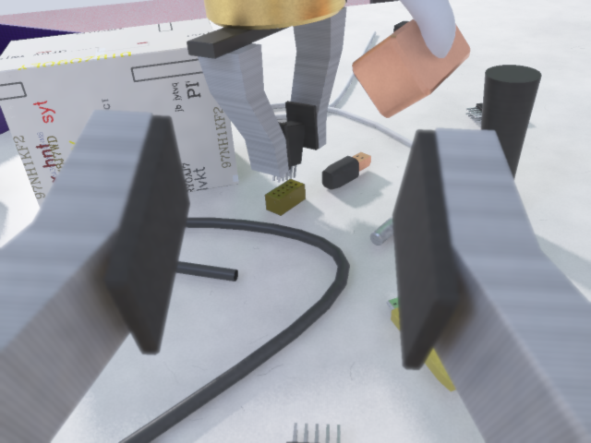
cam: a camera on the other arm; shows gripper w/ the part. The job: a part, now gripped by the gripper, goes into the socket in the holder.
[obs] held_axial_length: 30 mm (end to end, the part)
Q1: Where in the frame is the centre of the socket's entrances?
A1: (285, 188)
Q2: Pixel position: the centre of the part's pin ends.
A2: (284, 179)
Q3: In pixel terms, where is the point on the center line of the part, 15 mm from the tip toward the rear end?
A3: (286, 151)
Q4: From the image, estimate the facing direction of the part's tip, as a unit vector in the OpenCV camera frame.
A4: [-0.10, 0.93, 0.35]
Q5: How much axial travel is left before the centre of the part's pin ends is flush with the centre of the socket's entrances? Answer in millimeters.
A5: 5.9 mm
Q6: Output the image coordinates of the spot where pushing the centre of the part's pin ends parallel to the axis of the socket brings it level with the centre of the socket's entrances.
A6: (284, 188)
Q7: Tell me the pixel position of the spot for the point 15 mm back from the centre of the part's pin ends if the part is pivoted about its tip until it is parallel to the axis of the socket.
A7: (282, 154)
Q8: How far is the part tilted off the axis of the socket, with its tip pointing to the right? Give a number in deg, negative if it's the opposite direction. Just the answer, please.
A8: -10
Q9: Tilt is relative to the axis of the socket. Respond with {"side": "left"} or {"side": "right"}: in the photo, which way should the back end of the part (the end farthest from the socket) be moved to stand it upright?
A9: {"side": "left"}
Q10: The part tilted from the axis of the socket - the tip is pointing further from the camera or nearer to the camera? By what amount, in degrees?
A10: 13° nearer
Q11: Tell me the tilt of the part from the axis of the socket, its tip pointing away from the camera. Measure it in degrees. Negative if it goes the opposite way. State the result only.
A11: -13
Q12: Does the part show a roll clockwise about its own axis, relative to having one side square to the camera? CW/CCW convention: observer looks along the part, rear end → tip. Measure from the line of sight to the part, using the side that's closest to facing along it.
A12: Yes
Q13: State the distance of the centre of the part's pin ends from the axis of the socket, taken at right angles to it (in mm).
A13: 0.1
